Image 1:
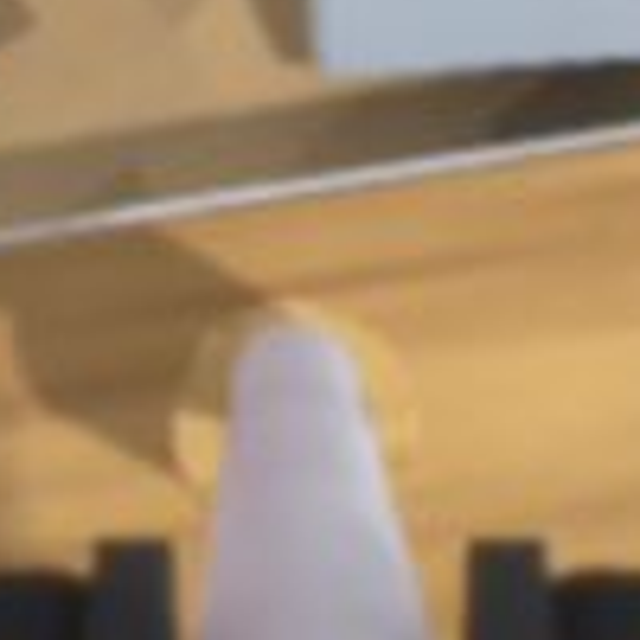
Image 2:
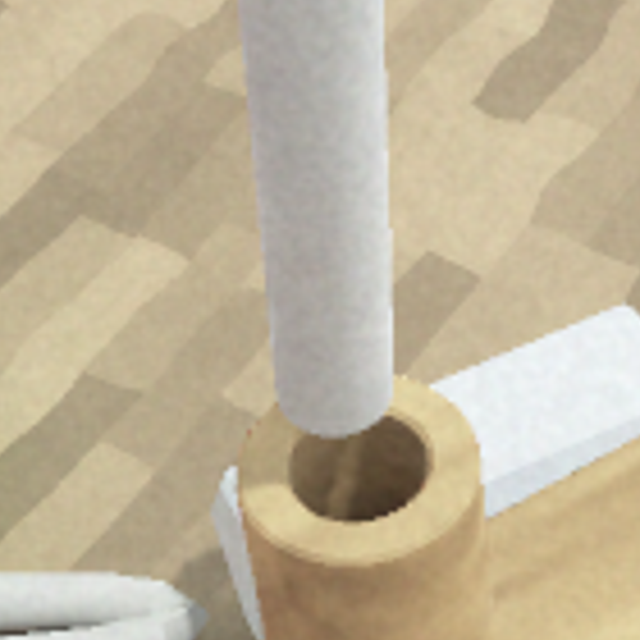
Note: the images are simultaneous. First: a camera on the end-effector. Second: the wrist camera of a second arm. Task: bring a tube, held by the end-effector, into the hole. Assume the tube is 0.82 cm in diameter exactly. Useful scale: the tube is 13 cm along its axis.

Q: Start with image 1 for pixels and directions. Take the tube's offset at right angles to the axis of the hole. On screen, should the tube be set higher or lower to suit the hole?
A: lower
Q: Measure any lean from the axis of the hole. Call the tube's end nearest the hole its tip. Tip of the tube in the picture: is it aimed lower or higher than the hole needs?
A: higher
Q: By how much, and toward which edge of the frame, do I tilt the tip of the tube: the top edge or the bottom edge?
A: 7.8° toward the bottom edge
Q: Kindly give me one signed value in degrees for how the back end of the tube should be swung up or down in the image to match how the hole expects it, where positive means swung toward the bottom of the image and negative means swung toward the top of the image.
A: -7.8°
